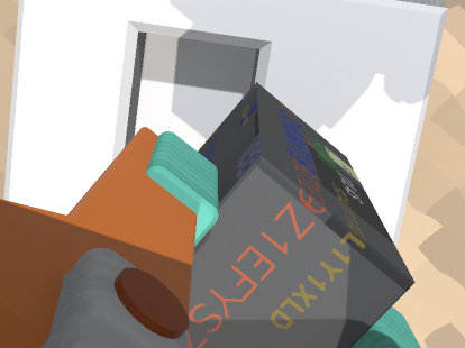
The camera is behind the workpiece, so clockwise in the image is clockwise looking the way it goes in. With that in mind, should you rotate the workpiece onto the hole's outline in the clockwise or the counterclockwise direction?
Rotate it in the counterclockwise direction.

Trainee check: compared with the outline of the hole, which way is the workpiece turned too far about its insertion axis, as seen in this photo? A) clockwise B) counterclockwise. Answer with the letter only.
A

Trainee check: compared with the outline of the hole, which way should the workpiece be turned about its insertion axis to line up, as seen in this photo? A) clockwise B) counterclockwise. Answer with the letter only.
B

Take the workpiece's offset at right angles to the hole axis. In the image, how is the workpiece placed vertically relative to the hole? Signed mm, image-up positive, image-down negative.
-6.9 mm

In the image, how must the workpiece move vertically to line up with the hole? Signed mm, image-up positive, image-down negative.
+6.9 mm

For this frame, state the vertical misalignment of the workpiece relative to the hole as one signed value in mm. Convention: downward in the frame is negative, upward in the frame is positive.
-6.9 mm

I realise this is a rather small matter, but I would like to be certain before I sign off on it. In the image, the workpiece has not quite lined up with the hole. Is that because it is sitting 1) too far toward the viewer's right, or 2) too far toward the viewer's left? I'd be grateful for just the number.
1

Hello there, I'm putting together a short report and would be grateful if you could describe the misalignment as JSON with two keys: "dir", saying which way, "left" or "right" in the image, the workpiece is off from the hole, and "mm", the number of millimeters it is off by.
{"dir": "right", "mm": 11.2}
